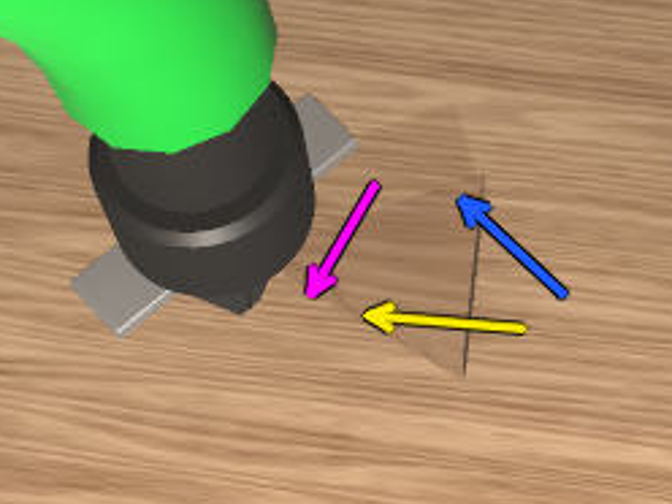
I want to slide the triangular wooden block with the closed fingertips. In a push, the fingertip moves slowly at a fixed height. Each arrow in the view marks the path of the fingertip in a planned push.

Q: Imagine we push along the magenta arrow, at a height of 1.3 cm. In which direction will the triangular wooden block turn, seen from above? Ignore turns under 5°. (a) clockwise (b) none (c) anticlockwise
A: c
